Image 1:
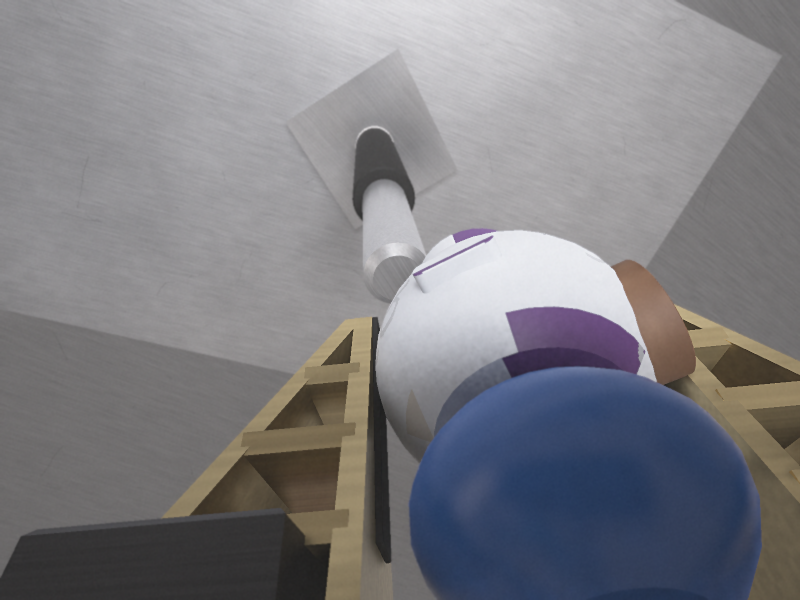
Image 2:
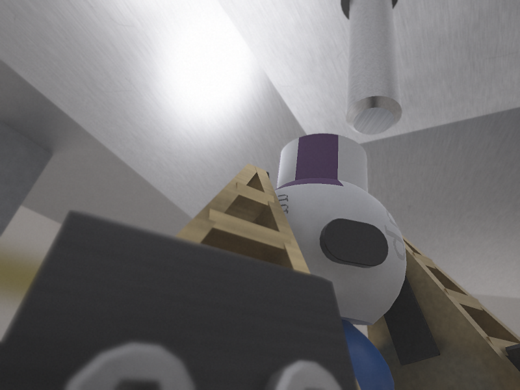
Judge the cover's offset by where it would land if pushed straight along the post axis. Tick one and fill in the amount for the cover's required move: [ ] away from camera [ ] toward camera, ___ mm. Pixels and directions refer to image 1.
Away from camera, 1.8 mm
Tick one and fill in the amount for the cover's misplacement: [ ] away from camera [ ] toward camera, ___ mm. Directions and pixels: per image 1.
Toward camera, 1.8 mm
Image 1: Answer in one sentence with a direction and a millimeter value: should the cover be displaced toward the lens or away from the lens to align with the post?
It should be displaced 1.8 mm away from the lens.
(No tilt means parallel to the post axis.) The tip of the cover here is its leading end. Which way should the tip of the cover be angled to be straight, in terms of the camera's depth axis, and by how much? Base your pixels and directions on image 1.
Toward the camera, 2°
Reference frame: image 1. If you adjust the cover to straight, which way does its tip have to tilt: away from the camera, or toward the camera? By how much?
Toward the camera, 2 degrees
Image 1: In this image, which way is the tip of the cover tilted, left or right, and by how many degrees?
Right, 3 degrees
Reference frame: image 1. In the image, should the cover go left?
Yes
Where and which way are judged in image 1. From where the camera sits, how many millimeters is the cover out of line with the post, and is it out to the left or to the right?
11.8 mm, to the right
